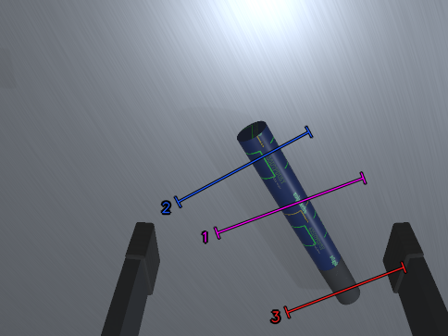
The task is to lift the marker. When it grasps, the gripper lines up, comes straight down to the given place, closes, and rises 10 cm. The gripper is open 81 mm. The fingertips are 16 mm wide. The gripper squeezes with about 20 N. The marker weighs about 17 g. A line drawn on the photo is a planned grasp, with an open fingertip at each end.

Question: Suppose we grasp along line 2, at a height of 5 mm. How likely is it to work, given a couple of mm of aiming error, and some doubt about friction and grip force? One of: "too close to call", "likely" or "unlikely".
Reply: likely
